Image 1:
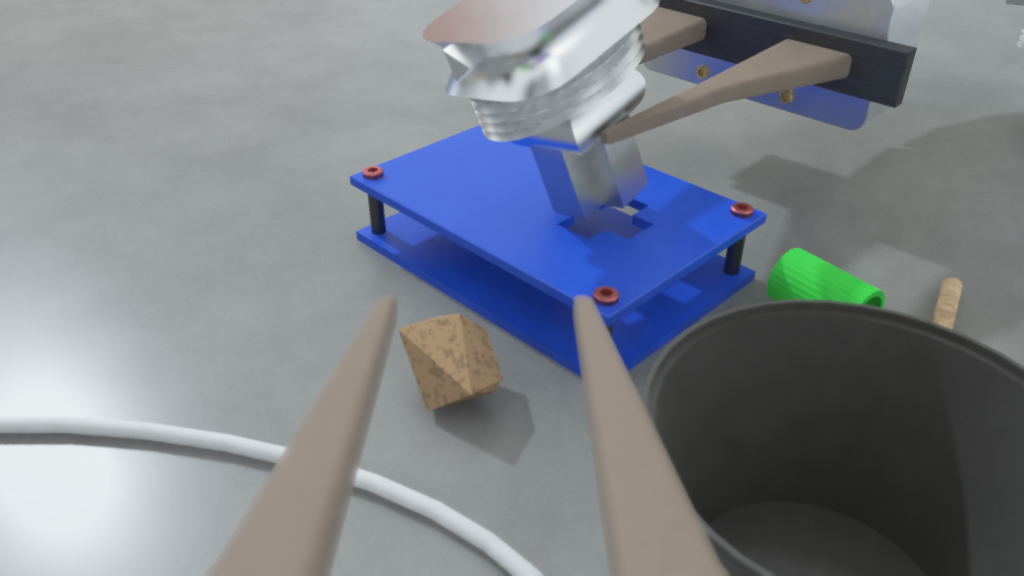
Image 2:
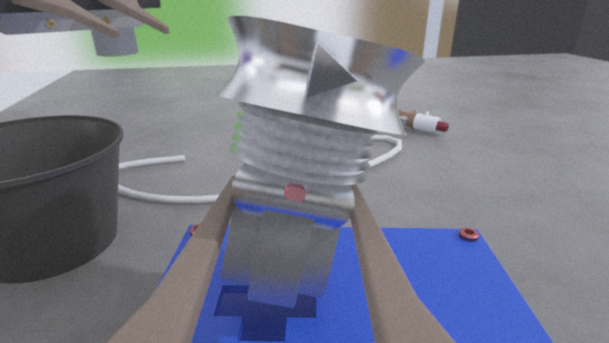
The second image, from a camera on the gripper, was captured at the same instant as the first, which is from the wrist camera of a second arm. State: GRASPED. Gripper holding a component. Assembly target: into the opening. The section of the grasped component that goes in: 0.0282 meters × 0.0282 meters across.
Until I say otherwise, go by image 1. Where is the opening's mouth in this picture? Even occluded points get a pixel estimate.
[603, 214]

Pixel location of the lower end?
[599, 190]

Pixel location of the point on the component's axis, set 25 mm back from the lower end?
[575, 117]

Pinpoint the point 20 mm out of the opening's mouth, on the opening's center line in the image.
[608, 154]

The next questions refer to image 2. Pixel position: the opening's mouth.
[267, 300]

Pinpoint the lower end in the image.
[273, 279]

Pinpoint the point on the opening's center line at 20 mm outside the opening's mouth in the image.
[264, 243]

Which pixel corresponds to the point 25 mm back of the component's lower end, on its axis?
[291, 194]

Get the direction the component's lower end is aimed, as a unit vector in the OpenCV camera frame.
[-0.21, 0.96, 0.18]

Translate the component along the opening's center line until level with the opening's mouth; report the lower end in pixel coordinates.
[274, 299]

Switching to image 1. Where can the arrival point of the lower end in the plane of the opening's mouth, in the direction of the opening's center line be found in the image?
[597, 212]

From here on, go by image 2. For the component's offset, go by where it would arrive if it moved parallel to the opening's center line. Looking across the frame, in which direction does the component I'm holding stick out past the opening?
To the right.

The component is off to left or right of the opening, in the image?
Right

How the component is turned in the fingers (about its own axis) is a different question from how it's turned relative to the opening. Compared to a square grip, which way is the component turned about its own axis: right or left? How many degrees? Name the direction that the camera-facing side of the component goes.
2° right

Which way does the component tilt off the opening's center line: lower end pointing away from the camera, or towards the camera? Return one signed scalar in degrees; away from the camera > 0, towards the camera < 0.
-14

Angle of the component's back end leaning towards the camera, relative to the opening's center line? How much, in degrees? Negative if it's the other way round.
-14

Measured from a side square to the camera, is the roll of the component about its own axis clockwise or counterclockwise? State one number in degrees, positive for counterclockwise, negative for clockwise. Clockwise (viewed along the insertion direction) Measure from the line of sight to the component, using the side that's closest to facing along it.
+3

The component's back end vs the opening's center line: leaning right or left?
right

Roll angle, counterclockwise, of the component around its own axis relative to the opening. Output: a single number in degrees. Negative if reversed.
+1

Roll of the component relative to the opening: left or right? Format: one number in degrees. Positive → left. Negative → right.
-1

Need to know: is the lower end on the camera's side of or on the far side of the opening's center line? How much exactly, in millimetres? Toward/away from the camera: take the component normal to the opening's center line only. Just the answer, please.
0.1 mm to the far side

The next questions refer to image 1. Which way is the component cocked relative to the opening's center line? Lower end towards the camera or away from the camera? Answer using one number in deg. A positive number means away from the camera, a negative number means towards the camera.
+5

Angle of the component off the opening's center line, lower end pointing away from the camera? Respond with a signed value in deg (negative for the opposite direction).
+5
